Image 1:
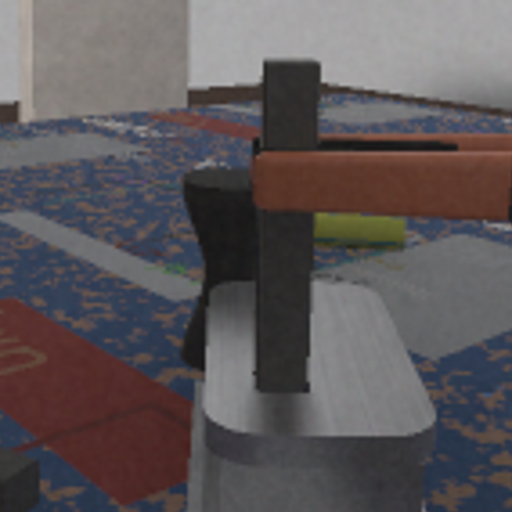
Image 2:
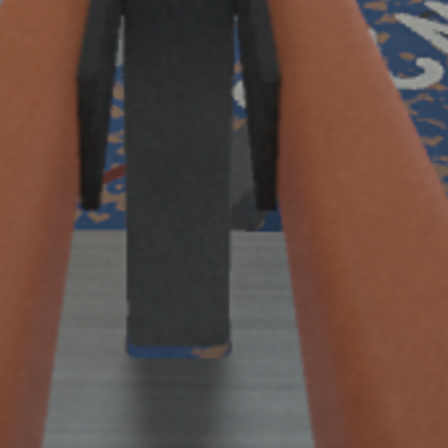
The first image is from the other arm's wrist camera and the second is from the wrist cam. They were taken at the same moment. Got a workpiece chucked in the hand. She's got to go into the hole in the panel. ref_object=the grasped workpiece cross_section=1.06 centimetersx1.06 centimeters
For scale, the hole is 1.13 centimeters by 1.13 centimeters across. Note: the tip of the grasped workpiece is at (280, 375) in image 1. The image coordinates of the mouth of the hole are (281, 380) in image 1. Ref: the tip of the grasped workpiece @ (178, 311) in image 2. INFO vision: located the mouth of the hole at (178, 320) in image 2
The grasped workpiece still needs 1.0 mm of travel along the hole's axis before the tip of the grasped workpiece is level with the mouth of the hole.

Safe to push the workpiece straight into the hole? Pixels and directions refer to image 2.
Yes. It's lined up and straight, so push it straight in.
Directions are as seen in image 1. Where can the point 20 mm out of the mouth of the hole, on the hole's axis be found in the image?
(284, 286)
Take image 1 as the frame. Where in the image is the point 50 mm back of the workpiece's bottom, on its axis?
(288, 134)
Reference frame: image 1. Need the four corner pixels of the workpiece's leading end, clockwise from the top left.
(253, 364), (303, 365), (308, 387), (254, 386)
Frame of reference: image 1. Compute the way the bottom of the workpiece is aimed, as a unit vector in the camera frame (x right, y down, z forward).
[-0.03, 0.98, 0.18]
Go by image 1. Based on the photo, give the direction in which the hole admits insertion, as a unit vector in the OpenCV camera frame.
[-0.03, 0.98, 0.18]
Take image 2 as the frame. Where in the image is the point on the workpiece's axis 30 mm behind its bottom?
(178, 66)
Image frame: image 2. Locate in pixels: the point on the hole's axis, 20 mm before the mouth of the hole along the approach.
(178, 162)
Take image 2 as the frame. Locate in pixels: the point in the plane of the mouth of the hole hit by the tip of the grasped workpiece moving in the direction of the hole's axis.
(178, 318)
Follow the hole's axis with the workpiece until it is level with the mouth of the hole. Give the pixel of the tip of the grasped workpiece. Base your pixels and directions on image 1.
(279, 380)
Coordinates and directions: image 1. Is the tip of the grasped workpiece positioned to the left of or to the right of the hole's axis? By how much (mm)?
0 mm
